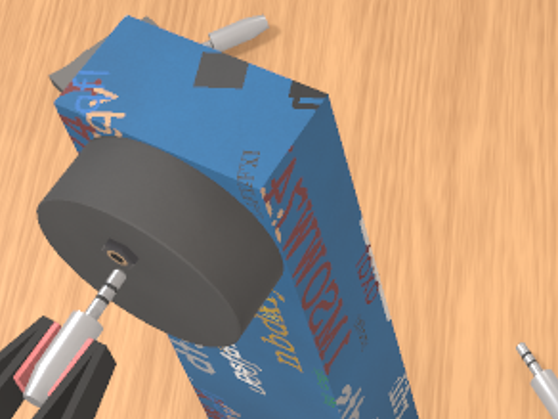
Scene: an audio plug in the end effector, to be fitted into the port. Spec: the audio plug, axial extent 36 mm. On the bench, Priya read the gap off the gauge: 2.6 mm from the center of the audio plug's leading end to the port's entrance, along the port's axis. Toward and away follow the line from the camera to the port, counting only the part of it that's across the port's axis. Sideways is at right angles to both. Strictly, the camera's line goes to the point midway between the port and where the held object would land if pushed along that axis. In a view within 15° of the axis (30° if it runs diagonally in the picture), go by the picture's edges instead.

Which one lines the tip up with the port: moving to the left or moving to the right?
Left
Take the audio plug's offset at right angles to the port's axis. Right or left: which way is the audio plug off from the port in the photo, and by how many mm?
Right, 2.8 mm
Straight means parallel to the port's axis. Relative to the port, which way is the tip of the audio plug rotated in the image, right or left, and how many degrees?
Left, 2 degrees
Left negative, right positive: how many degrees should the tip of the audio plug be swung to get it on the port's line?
2°
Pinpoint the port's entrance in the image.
(117, 257)
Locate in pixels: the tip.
(121, 272)
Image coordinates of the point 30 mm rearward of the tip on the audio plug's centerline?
(48, 379)
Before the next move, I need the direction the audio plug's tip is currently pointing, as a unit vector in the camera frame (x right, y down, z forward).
[0.40, -0.72, 0.57]
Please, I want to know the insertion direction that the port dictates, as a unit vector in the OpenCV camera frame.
[0.44, -0.70, 0.56]
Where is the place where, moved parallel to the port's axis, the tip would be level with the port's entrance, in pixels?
(127, 263)
